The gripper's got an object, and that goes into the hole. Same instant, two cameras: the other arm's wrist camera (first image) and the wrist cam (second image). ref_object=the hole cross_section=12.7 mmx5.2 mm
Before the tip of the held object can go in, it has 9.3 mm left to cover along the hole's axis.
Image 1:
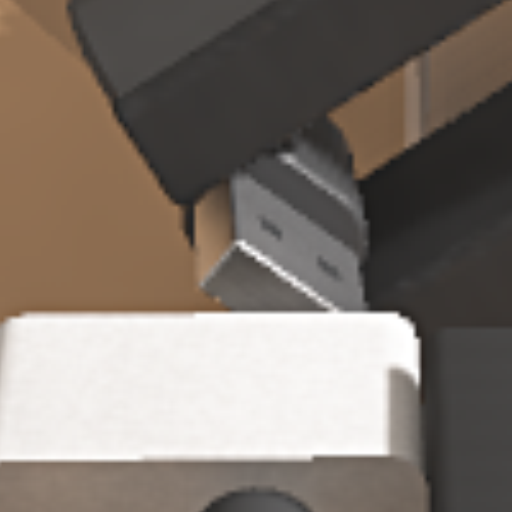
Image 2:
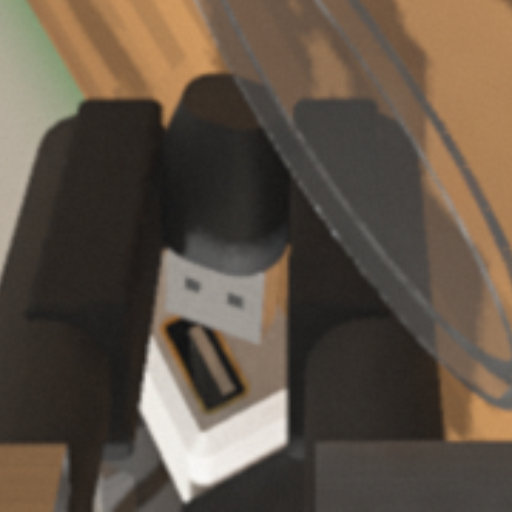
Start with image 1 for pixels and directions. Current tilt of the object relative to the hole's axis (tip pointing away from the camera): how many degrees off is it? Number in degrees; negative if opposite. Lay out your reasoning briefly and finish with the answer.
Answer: Tip at (285, 312)
20 mm back along its center line: (269, 182)
If it were straight, that would be at (286, 153)
The difference has a component of 27.6 px away from the camera
At about 11.5 px/mm, that's 27.6 / 11.5 = 2.4 mm
Its rear end leans asin(2.4 / 20) = 7° that way, so its tip points towards the camera
Final answer: -7
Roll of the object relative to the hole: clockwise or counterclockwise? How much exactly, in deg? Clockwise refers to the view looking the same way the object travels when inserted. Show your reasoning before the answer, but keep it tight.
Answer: Across its tip, its midline runs from (264, 336) to (305, 288)
Matched to the hole, that would run from (285, 342) to (284, 282)
So it's rolled about 39° counterclockwise
Final answer: 39° counterclockwise
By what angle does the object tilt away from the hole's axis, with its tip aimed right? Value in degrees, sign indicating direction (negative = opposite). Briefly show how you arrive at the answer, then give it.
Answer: Tip at (285, 312)
20 mm back along its center line: (269, 182)
If it were straight, that would be at (286, 153)
The difference has a component of 16.6 px left
At about 13.17 px/mm, that's 16.6 / 13.17 = 1.3 mm
Its rear end leans asin(1.3 / 20) = 4° that way, so its tip points right
Final answer: +4
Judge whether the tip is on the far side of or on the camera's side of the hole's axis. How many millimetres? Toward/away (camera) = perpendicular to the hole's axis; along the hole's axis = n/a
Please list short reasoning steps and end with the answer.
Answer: Image 1: tip at (285, 312), hole at (259, 375)
Image 2: tip at (220, 314), hole at (204, 358)
Let g be the gap along the axis, d the offset away from image 1's camera, and s the offset to the right in image 1
s ≈ 1.6 mm
In image 1 it looks 4.1 mm out along the axis: 0.59 g - 0.81 d + 0.01 s = 4.1
In image 2 it looks 4.3 mm out along the axis: 0.55 g + 0.31 d - 0.77 s = 4.3
Solving: g = 9.1 mm, d = 1.6 mm
Final answer: 1.6 mm to the far side
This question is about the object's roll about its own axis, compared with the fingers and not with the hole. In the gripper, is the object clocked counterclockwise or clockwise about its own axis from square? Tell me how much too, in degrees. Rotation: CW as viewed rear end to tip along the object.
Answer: 21° clockwise
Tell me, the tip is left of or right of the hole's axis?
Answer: Right
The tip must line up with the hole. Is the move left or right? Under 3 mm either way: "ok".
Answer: ok
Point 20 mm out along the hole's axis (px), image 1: (263, 202)
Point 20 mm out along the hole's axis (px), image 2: (195, 250)
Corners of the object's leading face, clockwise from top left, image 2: (181, 282), (275, 316), (260, 347), (164, 311)
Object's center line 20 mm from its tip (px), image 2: (226, 182)
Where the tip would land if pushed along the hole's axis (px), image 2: (223, 362)
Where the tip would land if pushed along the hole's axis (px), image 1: (284, 398)
